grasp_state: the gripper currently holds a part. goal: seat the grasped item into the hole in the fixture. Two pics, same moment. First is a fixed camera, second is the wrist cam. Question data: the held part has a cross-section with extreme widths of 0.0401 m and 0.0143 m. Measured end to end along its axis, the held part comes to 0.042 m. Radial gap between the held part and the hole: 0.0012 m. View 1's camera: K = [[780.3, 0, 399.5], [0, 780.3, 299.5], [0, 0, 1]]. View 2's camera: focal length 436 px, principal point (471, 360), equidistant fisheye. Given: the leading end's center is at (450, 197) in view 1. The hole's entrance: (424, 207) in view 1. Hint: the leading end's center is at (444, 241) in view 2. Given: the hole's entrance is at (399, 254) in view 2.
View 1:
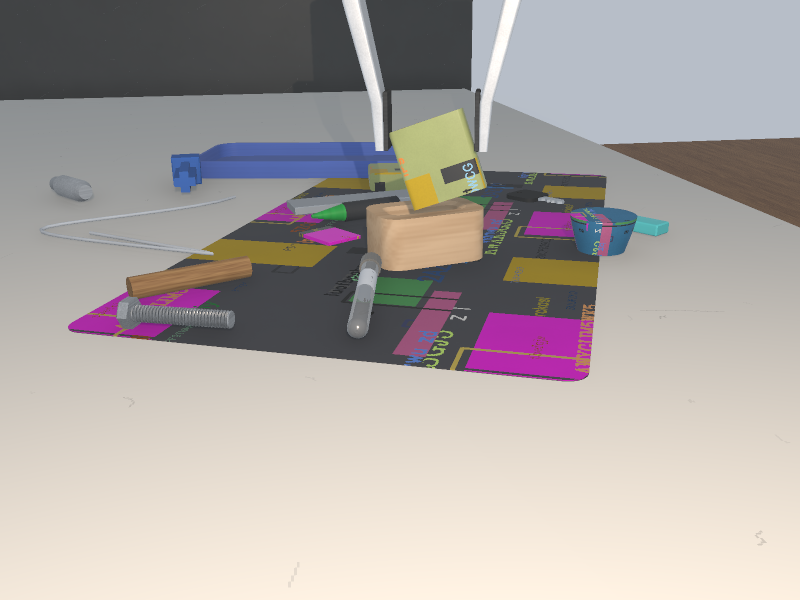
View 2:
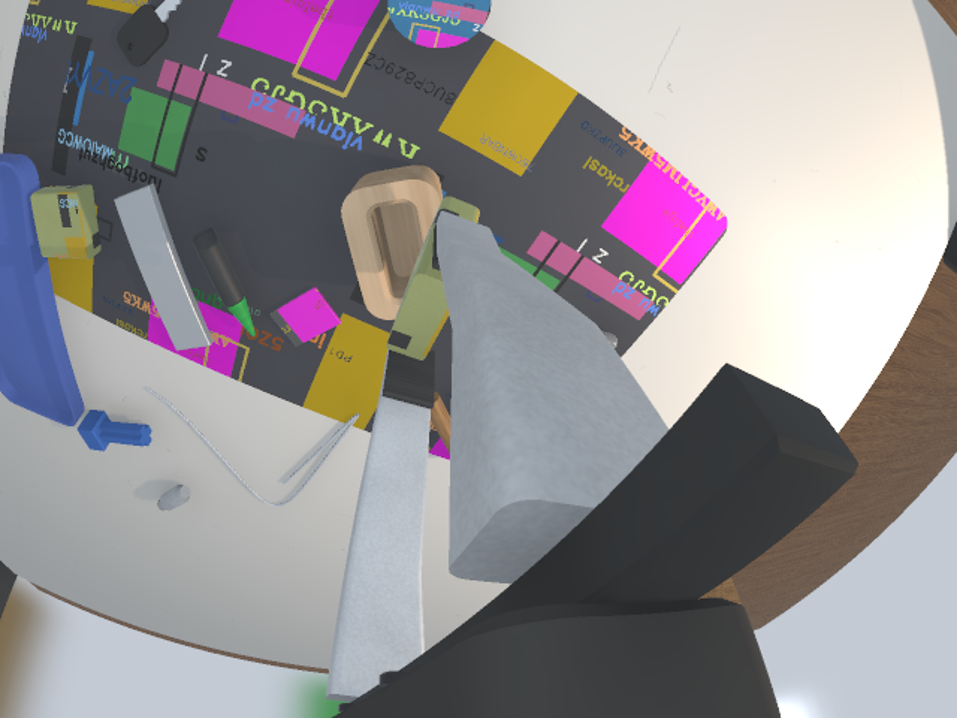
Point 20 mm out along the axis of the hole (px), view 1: (424, 171)
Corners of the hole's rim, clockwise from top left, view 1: (383, 208), (452, 200), (465, 207), (394, 214)
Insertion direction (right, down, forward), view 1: [0.01, 0.94, 0.34]
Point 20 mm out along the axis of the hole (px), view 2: (395, 276)
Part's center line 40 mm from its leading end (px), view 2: (421, 317)
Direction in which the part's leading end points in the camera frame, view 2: [0.14, -0.79, 0.60]
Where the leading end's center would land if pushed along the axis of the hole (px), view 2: (444, 233)
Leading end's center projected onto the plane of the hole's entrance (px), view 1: (450, 214)
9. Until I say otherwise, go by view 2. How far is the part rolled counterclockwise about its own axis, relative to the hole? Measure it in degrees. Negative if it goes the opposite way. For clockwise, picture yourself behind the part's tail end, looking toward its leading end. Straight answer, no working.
-29
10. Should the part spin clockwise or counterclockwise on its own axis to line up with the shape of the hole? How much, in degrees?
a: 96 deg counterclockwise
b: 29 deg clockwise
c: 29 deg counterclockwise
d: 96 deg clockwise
c
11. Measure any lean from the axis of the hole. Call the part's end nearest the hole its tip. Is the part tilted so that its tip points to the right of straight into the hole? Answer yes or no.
yes
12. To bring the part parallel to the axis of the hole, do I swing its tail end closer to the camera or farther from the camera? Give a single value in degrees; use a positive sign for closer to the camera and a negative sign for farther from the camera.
17
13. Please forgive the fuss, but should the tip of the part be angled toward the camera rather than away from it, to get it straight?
No
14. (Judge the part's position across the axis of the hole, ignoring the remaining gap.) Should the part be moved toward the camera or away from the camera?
away from the camera
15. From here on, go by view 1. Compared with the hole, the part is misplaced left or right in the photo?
Right
